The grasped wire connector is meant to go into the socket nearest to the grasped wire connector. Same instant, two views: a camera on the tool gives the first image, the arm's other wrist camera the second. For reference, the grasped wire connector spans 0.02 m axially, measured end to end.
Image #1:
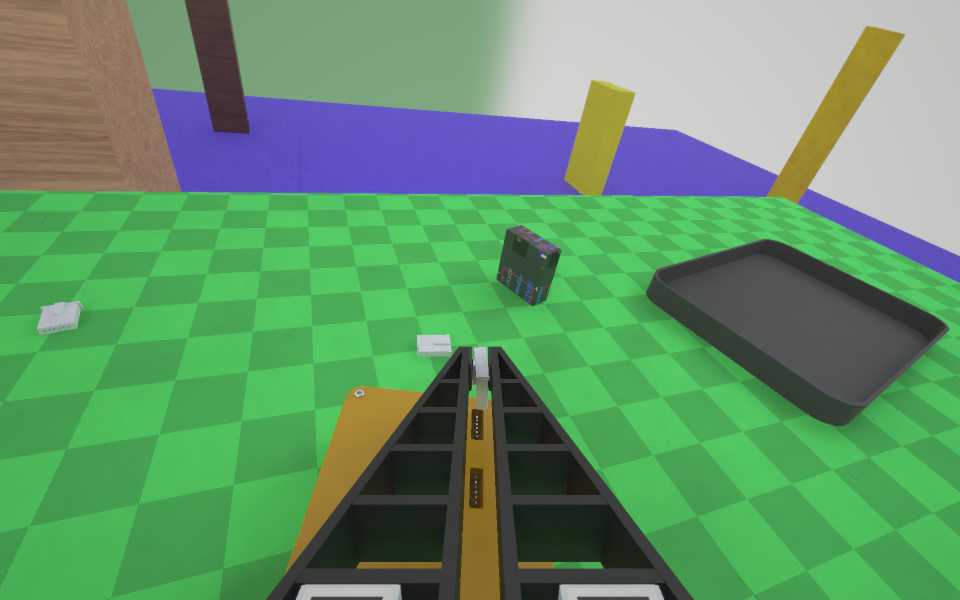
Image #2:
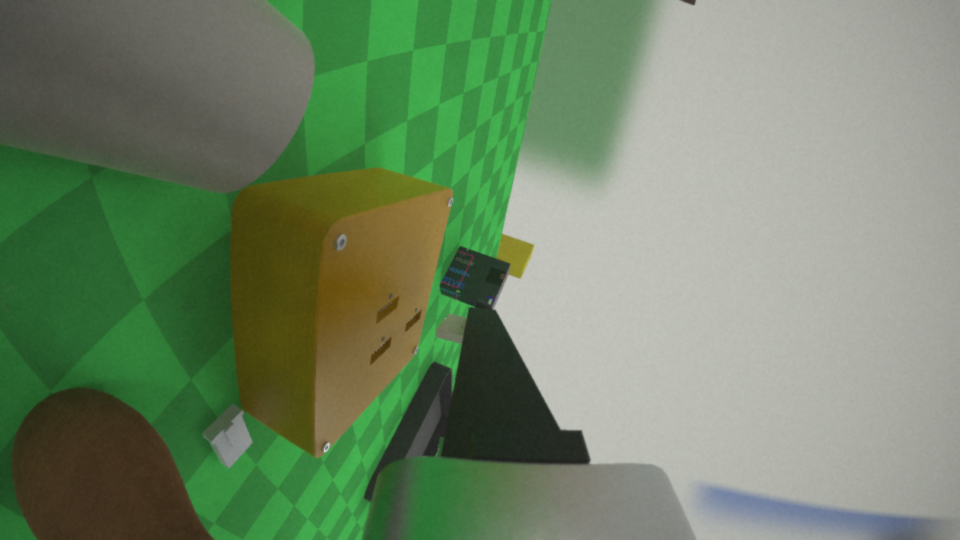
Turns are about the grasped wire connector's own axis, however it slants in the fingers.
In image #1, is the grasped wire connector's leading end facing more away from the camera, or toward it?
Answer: away
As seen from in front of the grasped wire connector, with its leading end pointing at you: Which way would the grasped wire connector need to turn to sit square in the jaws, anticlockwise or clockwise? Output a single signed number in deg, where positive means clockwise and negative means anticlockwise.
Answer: -4
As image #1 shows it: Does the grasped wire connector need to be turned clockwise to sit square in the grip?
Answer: yes
